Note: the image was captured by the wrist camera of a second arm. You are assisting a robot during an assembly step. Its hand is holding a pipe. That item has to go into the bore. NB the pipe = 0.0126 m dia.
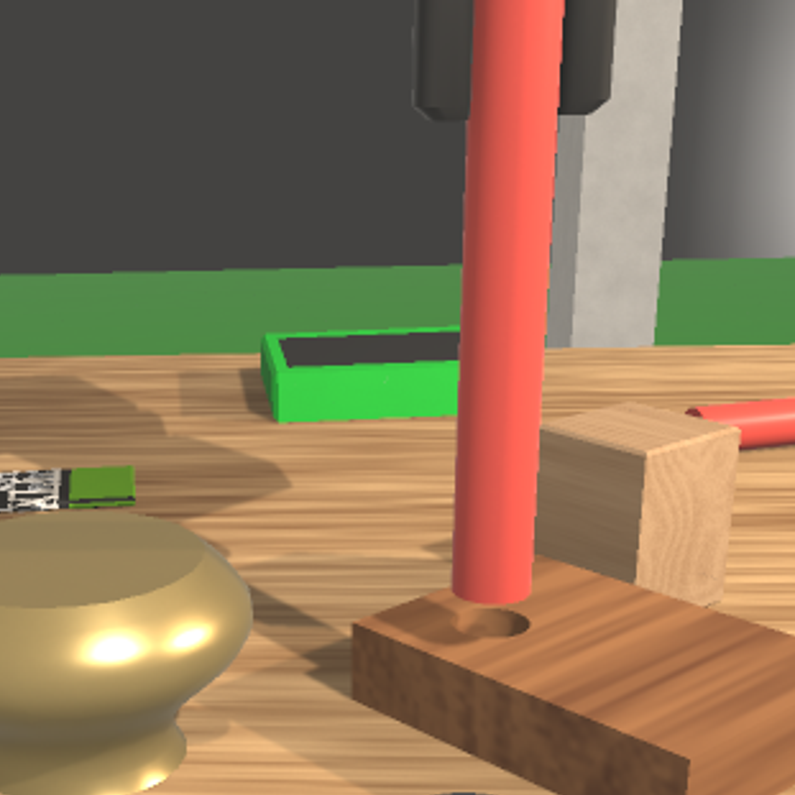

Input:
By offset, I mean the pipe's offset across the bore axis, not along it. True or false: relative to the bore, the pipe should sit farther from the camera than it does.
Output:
True
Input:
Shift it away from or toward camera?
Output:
Away
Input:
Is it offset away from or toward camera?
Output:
Toward
